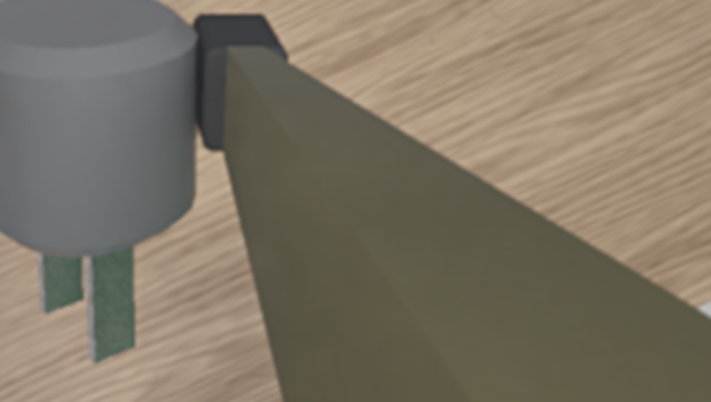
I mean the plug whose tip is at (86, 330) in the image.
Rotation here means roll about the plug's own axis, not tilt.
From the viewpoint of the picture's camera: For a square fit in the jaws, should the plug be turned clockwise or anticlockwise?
Clockwise

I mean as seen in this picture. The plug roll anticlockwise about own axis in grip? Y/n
Yes

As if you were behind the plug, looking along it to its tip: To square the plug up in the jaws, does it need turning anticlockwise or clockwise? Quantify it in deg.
Clockwise, 31 degrees

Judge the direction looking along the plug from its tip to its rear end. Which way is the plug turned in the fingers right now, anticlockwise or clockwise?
Clockwise

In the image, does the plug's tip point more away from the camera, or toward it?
Away
